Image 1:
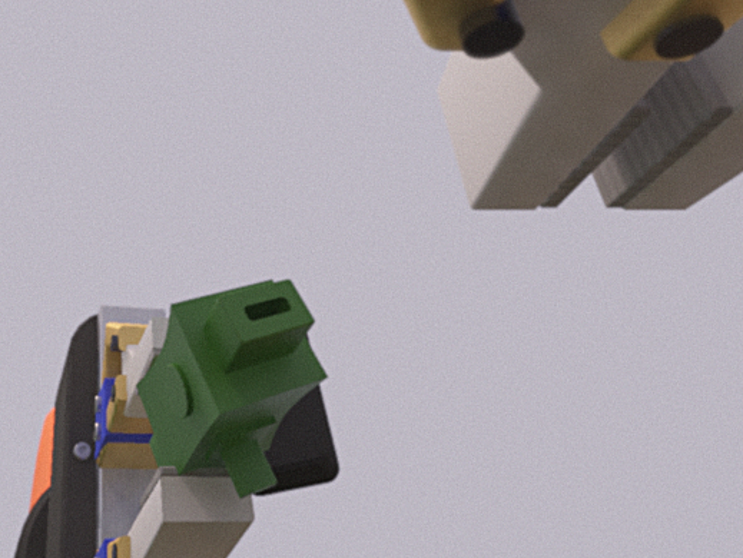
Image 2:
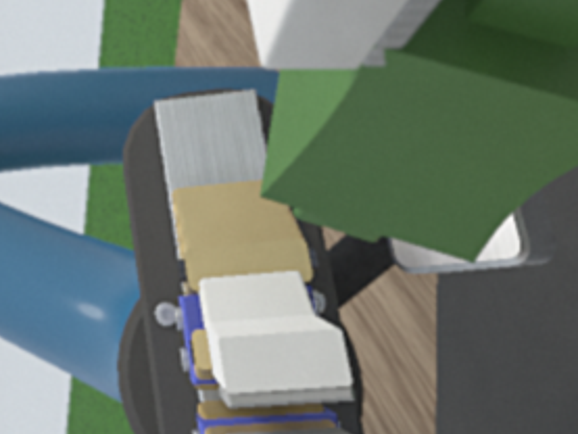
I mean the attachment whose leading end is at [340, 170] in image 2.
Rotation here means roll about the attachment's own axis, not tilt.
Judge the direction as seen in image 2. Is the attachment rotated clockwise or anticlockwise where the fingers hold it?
clockwise
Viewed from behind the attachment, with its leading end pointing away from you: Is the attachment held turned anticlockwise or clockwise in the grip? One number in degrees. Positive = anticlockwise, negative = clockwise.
-18.9
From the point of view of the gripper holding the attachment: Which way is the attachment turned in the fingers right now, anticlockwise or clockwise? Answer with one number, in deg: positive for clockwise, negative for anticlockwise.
18.9
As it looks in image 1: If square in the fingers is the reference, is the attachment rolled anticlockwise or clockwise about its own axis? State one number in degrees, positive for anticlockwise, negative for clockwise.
18.9
